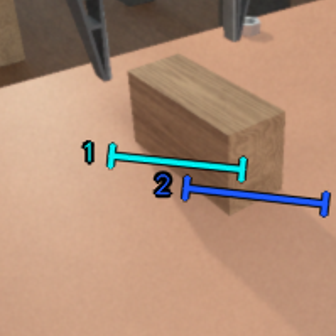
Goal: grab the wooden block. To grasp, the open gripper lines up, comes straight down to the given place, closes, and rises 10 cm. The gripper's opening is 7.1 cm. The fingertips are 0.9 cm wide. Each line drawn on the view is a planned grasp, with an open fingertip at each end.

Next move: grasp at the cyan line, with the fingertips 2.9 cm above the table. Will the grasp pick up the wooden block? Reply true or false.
false
